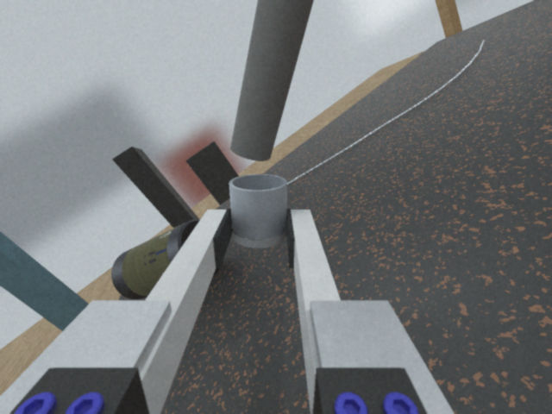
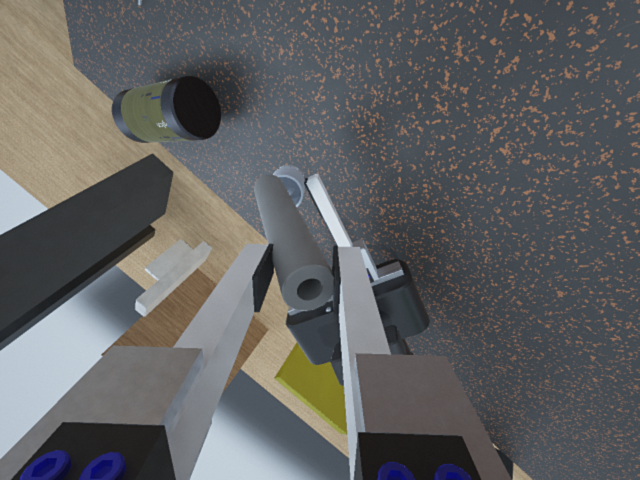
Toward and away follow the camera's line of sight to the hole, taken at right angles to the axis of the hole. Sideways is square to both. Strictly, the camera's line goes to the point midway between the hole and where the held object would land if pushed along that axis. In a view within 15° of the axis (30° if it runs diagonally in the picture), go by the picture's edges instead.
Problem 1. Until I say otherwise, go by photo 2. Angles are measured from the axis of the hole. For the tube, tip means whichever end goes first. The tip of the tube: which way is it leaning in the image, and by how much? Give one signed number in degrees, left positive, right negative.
16°

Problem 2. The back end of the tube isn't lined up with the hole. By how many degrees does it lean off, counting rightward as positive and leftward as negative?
+16°

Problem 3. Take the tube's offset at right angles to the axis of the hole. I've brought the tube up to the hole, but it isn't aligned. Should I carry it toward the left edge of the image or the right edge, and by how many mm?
The right edge, 12 mm

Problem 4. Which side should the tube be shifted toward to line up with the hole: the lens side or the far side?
the far side

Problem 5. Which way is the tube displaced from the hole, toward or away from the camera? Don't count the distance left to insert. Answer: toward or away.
toward

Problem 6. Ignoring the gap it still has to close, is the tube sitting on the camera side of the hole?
Yes
